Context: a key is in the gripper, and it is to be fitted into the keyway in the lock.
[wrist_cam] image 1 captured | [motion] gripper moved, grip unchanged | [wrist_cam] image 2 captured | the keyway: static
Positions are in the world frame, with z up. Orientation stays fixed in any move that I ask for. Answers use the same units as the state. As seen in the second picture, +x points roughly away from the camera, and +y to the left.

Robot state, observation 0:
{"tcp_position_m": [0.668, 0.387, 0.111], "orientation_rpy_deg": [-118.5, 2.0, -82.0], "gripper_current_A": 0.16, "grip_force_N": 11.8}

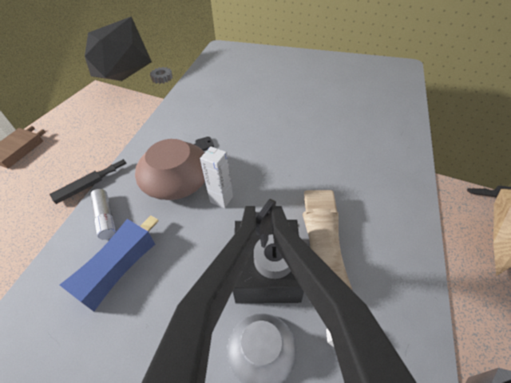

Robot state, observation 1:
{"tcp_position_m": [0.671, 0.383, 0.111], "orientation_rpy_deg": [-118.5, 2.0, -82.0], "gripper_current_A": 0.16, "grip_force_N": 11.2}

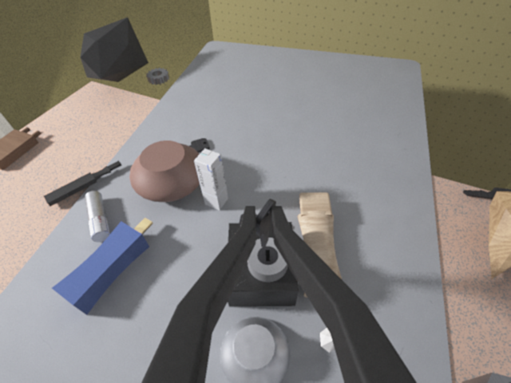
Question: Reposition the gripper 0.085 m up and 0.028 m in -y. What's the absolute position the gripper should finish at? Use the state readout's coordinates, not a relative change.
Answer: [0.671, 0.355, 0.196]
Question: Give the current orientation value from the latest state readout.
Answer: [-118.5, 2.0, -82.0]
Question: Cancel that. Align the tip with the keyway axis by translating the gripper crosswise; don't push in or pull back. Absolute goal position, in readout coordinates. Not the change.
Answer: [0.668, 0.380, 0.111]
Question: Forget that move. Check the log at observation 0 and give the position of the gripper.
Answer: [0.668, 0.387, 0.111]
